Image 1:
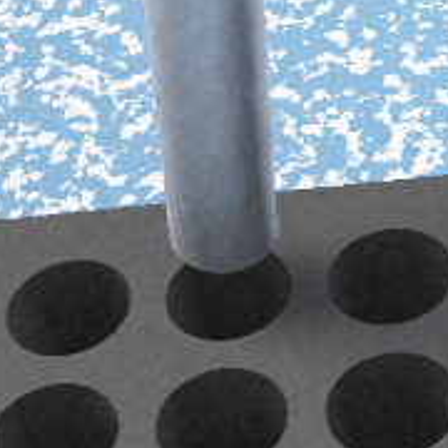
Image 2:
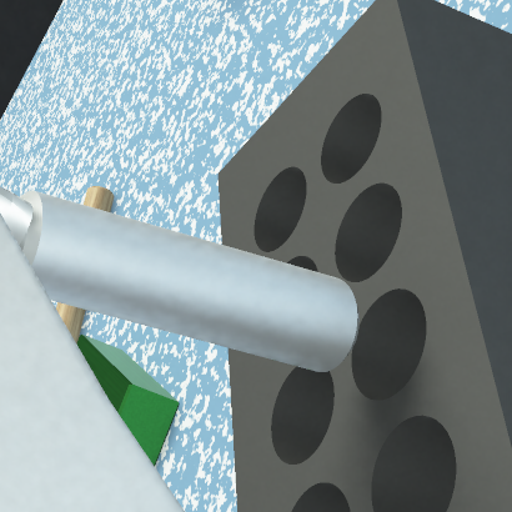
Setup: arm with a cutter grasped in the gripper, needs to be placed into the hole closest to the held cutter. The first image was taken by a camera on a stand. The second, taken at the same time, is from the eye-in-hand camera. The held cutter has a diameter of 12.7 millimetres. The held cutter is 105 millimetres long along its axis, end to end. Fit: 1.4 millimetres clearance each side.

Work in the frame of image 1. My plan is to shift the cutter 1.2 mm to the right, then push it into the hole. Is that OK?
No. That move goes the wrong way. Swing the cutter's tail end 7.4 degrees to the left and 2.0 degrees away from the viewer, pivoting on its leading end. Move the cutter 1.2 mm to the left. Then guide it straight in.
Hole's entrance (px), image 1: (228, 291)
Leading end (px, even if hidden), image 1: (224, 239)
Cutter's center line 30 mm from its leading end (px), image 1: (208, 49)
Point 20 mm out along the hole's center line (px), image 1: (195, 175)
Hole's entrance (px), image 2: (387, 343)
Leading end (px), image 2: (334, 326)
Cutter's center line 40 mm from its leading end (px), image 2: (63, 251)
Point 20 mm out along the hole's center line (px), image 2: (256, 291)
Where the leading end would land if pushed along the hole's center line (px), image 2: (390, 349)
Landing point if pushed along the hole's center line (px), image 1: (237, 288)

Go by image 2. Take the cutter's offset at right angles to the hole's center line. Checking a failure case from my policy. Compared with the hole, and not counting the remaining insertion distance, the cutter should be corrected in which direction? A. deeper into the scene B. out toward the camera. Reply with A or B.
A

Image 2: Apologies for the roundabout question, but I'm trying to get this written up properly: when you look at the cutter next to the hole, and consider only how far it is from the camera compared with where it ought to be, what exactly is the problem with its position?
It's too close to the camera

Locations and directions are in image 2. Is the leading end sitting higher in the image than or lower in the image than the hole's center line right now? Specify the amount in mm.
Lower, 0.5 mm
